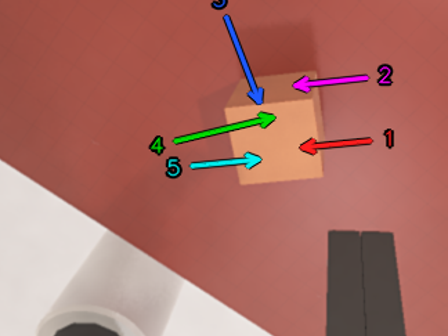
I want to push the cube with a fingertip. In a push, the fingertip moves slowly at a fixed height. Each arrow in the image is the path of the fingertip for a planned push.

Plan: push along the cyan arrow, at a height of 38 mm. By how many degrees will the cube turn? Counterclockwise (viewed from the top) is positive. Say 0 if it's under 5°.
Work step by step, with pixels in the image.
The push goes from (192, 165) to (258, 159).
In the image, it goes mostly right.
The center of mass is at (279, 125). Projected to the push's height, it's at (277, 135).
The push's line passes below the center of mass.
Pushing right, below the center of mass, turns it counterclockwise.
Answer: 19
